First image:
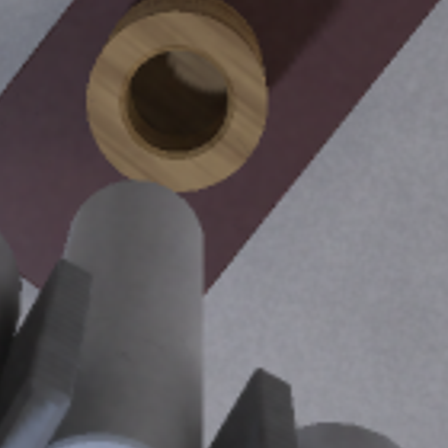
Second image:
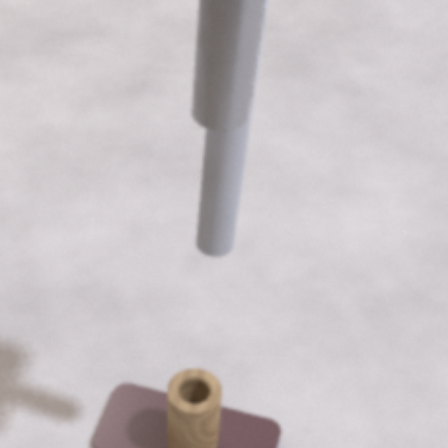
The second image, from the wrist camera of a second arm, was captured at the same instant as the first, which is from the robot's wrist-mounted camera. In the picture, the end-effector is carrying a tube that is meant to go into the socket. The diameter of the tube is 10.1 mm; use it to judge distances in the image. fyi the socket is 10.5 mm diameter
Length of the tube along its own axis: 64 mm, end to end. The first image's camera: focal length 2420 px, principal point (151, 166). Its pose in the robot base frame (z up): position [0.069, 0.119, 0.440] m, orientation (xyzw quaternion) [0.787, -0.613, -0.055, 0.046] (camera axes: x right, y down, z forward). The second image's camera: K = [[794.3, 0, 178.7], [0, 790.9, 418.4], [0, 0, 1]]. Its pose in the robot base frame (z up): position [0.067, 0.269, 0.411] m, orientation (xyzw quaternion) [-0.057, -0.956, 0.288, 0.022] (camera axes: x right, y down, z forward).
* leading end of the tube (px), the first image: (135, 246)
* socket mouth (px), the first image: (177, 102)
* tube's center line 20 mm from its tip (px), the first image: (127, 312)
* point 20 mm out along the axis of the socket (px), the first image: (172, 126)
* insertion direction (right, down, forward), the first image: [0.03, -0.14, 0.99]
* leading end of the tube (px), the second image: (214, 243)
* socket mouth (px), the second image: (194, 390)
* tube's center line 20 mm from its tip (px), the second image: (221, 181)
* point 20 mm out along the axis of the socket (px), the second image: (196, 353)
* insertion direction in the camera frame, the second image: [-0.01, 0.55, 0.83]
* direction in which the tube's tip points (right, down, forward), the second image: [-0.05, 0.57, 0.82]
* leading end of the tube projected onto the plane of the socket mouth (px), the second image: (205, 391)
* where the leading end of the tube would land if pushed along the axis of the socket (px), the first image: (159, 132)
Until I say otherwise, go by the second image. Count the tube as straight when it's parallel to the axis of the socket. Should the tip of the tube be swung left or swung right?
It should be swung right.
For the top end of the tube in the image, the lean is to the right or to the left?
right
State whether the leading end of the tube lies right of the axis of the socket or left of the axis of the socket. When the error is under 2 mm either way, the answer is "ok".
right
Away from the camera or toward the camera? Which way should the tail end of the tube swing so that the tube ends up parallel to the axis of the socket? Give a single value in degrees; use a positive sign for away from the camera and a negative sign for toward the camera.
-1
